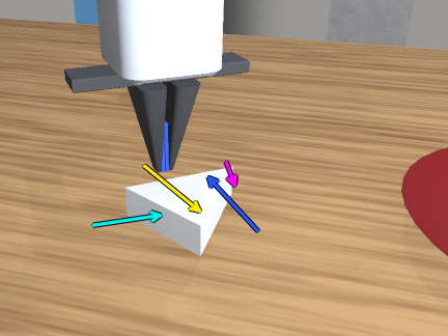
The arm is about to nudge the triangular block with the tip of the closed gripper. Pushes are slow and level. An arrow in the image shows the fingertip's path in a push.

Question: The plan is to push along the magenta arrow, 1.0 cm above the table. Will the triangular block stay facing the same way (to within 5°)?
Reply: No
